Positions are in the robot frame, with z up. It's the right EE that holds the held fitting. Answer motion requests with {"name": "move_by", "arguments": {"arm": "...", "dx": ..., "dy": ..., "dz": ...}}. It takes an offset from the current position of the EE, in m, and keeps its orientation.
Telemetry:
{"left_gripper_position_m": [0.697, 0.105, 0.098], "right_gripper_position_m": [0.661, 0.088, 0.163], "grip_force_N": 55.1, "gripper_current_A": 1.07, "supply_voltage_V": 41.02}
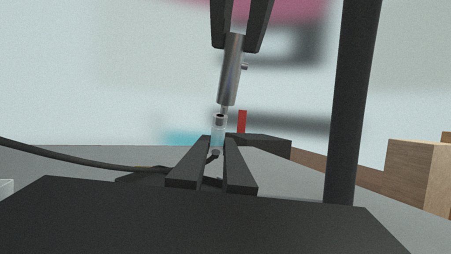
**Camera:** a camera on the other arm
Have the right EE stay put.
{"name": "move_by", "arguments": {"arm": "right", "dx": 0.000, "dy": 0.000, "dz": 0.000}}

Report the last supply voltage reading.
41.02 V
